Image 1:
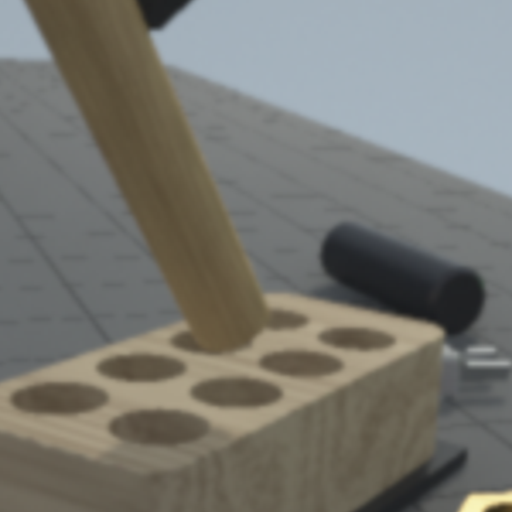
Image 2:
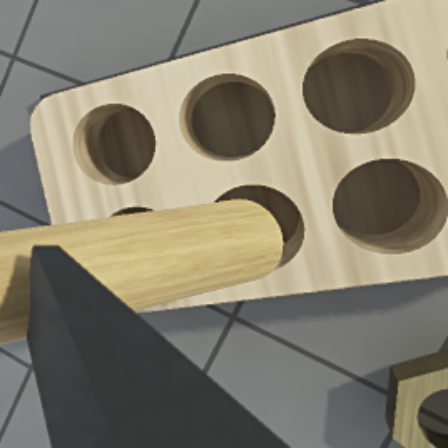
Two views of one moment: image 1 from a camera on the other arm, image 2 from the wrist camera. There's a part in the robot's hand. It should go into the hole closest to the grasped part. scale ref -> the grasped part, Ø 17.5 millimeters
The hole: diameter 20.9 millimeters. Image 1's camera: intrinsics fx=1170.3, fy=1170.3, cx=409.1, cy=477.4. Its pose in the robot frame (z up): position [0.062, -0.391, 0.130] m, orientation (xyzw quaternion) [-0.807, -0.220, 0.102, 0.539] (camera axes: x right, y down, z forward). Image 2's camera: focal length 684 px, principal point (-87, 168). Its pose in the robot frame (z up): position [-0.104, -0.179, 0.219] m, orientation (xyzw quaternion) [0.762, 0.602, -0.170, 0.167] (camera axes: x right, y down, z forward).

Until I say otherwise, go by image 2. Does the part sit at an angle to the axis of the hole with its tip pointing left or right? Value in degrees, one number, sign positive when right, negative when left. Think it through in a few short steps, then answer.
Tip at (242, 239)
50 mm back along its center line: (77, 272)
If it were straight, that would be at (231, 287)
The difference has a component of 160.0 px left
At about 6.46 px/mm, that's 160.0 / 6.46 = 24.8 mm
Its back end leans asin(24.8 / 50) = 30° that way, so its tip points right
Answer: 30
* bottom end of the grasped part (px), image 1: (232, 323)
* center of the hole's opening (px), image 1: (236, 392)
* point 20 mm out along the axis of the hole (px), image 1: (237, 305)
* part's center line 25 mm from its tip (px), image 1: (188, 230)
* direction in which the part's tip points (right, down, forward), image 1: [0.25, 0.66, 0.71]
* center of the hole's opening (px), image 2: (253, 228)
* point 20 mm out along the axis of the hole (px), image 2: (251, 240)
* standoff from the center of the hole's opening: 16.2 mm
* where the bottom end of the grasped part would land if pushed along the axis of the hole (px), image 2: (244, 230)
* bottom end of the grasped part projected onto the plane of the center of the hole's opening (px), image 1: (231, 394)
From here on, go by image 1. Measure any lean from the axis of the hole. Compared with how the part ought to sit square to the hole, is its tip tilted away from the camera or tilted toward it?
Away from the camera
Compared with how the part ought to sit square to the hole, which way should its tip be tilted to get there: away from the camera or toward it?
Toward it
